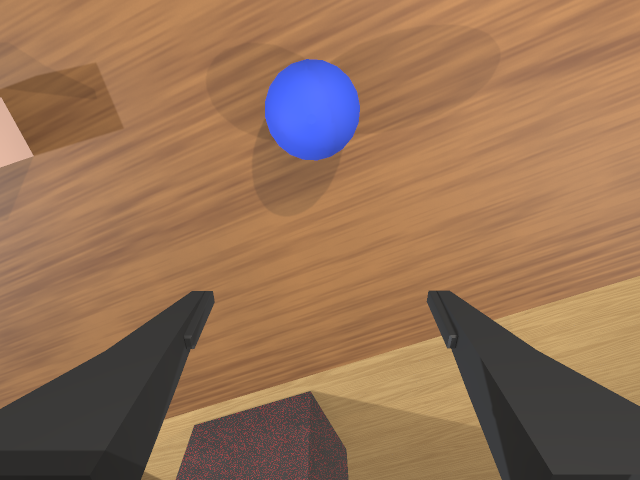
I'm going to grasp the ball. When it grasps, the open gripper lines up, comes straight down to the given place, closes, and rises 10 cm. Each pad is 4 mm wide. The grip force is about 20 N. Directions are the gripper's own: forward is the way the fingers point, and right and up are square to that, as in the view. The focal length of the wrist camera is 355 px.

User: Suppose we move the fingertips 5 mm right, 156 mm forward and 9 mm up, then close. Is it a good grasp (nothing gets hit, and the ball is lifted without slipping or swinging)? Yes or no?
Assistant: No

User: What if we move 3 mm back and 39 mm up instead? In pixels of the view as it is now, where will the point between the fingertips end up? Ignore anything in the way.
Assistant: (320, 169)

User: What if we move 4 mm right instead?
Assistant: (333, 296)

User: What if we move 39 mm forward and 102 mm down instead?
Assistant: (320, 410)

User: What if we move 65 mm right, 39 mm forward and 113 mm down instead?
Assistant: (440, 424)

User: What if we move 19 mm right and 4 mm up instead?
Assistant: (385, 285)

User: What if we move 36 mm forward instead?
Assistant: (320, 240)

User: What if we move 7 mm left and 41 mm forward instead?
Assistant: (303, 235)
